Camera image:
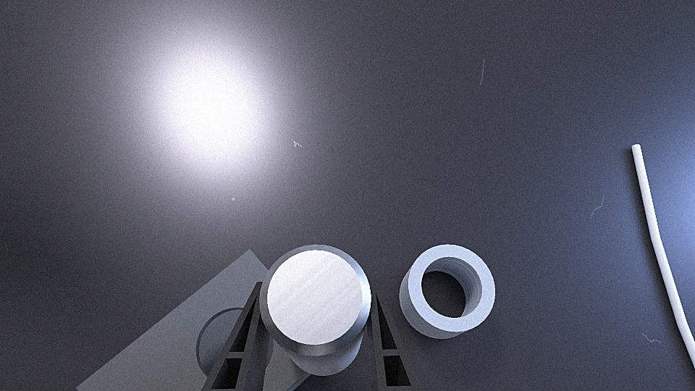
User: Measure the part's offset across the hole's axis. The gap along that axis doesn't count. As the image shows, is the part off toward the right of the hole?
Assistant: Yes
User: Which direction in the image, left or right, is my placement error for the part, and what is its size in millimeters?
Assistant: Right, 28.3 mm
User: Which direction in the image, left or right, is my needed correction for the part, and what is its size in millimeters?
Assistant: Left, 28.3 mm
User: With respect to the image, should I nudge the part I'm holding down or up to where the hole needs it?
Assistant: down
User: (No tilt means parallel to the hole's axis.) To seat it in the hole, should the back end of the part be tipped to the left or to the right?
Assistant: right
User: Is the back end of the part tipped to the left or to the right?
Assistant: left
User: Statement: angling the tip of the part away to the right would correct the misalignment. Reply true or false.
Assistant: false
